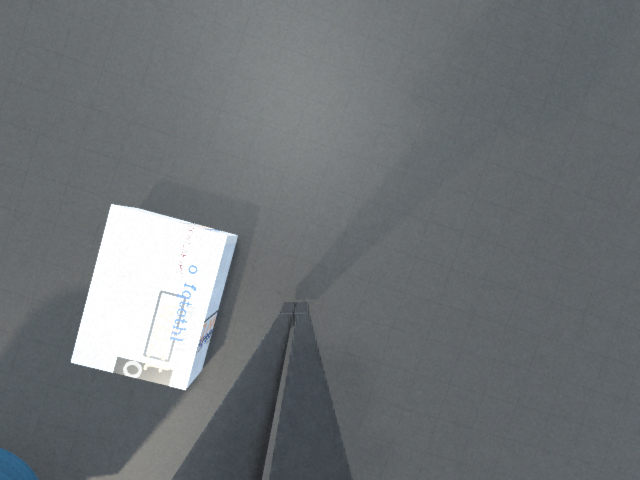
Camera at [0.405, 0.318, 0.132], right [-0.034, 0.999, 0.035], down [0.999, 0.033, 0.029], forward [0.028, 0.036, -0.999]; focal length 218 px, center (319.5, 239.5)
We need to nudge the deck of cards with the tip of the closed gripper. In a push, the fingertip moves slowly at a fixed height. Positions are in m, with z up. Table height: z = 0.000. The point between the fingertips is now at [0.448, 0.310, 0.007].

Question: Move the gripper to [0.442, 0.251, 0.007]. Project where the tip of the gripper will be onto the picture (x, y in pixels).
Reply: [191, 295]

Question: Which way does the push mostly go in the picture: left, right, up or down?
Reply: left

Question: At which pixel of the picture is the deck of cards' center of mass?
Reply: [160, 294]

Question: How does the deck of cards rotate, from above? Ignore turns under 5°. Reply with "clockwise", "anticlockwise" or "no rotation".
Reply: no rotation
